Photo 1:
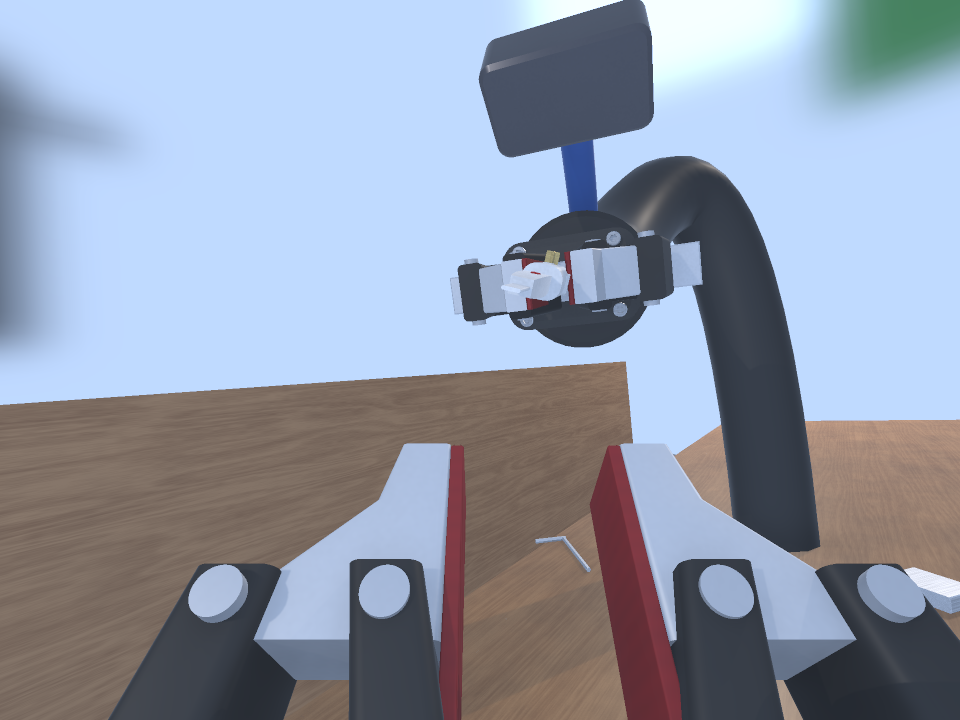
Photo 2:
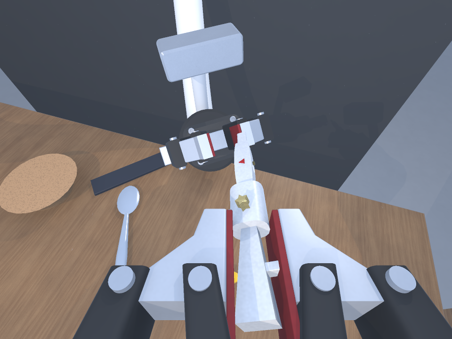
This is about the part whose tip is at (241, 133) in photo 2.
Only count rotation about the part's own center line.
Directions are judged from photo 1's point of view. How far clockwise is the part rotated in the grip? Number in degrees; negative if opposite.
20
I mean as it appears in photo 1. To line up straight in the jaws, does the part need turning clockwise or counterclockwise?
counterclockwise
